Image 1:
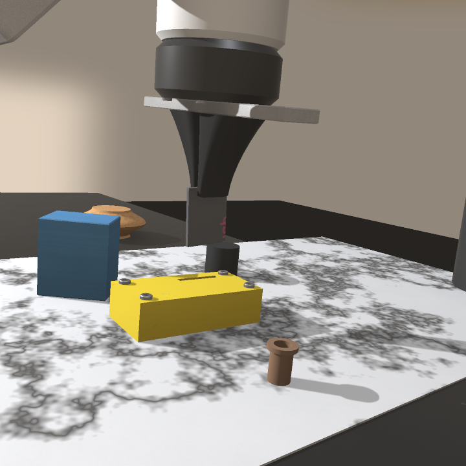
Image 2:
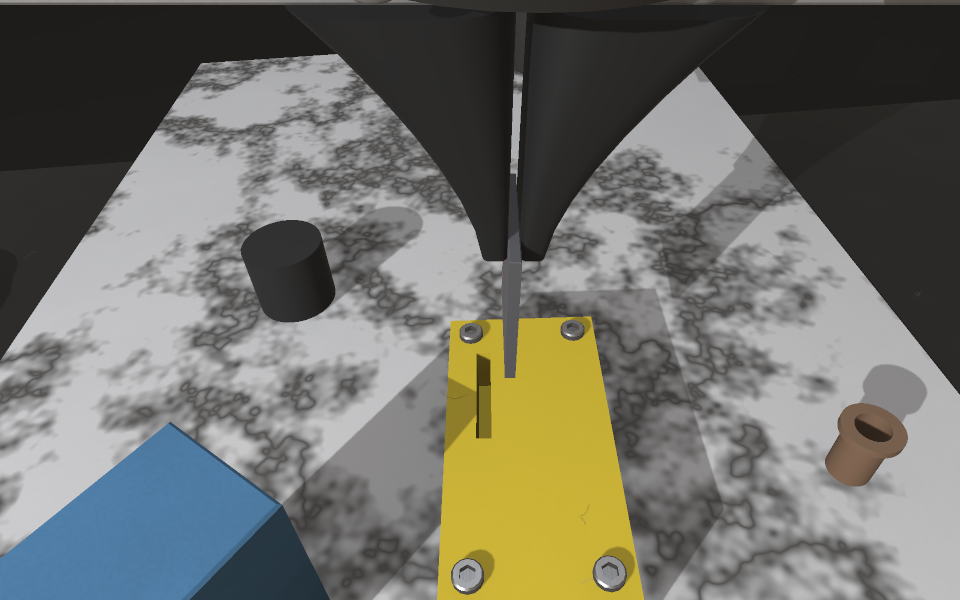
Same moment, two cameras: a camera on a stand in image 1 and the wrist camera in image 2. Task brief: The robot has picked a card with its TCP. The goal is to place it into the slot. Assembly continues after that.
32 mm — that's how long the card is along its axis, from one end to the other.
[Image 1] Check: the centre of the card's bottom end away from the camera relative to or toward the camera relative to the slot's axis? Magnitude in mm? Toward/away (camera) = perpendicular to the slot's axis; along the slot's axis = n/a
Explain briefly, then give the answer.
Image 1: bottom at [205, 244], slot at [198, 278]
Image 2: bottom at [508, 331], slot at [483, 393]
Let g be the gap along the axis, d the offset away from image 1's camera, and s the offset to the right in image 1
s ≈ 2.6 mm
In image 1 it looks 18.8 mm out along the axis: 0.96 g + 0.28 d = 18.8
In image 2 it looks 5.9 mm across the axis (right is positive): -0.82 d + 0.57 s = 5.9
Solving: g = 21.2 mm, d = -5.4 mm
=> Toward, 5.4 mm
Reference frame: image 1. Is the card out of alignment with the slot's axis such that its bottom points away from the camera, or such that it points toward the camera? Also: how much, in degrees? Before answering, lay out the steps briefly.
If it were straight, the card would be seen about 78° from end-on
It's seen about 74° from end-on
Its top leans 78 - 74 = 4° toward the camera, so its bottom points away from the camera
=> Away, 4 degrees
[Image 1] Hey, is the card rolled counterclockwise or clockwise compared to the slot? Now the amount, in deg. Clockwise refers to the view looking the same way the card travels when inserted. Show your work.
Across its bottom, its midline runs from [186, 246] to [224, 241]
Matched to the slot, that would run from [186, 246] to [224, 241]
So it's rolled about 0°
=> 0 degrees
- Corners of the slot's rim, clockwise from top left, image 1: [177, 279], [215, 275], [218, 277], [180, 280]
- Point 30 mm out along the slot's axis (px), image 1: [202, 226]
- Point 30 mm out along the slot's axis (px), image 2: [477, 299]
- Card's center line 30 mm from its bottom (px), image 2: [512, 223]
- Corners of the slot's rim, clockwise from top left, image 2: [476, 353], [490, 352], [491, 438], [476, 438]
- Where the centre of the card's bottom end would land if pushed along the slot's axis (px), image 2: [509, 394]
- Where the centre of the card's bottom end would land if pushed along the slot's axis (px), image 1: [202, 281]
